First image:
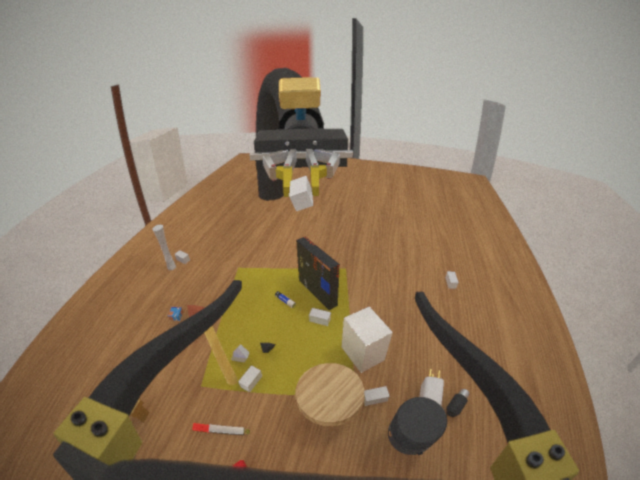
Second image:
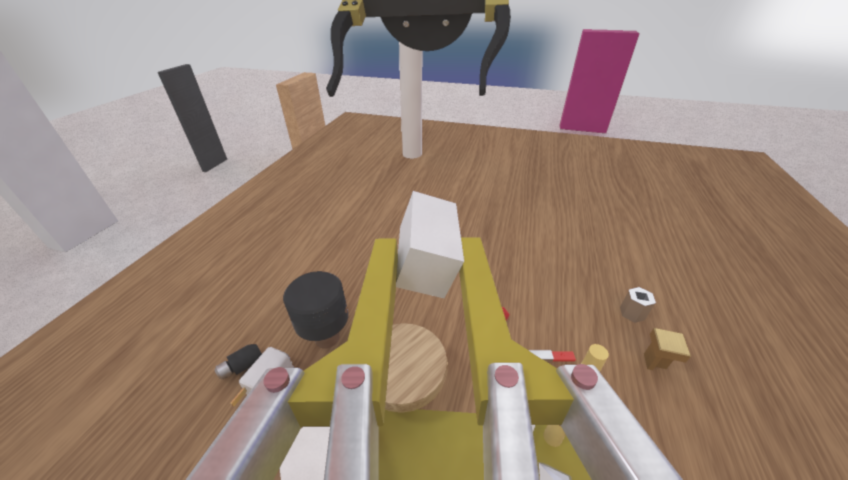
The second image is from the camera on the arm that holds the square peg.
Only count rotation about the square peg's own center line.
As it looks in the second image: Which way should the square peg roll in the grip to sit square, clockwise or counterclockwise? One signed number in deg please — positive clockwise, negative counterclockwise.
-20
